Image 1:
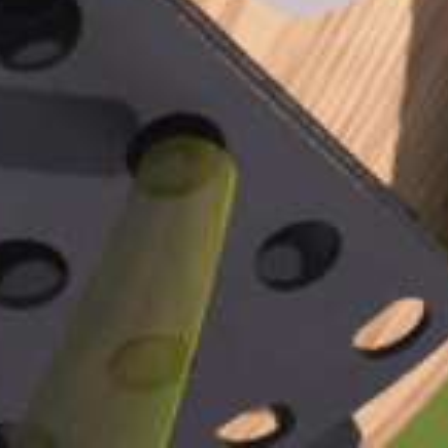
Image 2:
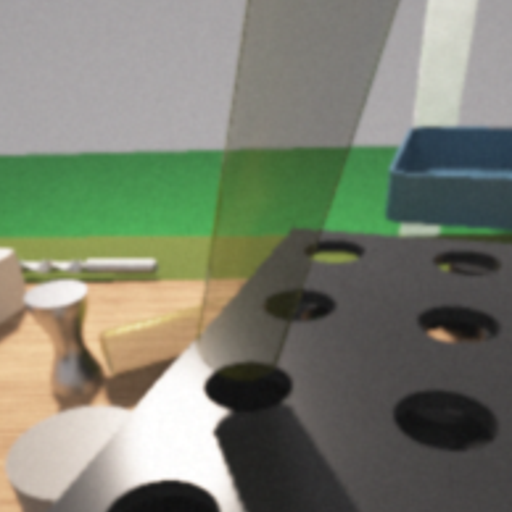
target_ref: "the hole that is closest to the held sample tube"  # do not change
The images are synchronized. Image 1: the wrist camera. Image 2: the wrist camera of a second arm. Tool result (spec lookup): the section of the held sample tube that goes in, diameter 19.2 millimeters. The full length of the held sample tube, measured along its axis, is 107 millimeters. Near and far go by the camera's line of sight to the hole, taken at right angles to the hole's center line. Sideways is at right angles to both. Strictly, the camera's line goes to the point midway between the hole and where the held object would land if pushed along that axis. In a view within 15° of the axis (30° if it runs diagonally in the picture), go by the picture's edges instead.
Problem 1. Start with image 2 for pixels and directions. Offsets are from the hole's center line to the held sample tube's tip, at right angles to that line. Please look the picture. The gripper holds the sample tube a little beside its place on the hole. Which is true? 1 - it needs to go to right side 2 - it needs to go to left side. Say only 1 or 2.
1

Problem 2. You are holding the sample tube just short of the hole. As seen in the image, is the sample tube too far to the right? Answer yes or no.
No

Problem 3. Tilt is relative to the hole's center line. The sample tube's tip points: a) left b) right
a

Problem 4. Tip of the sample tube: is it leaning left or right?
Left.

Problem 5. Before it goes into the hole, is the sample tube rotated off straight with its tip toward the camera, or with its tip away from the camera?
It's rotated with its tip away from the camera.
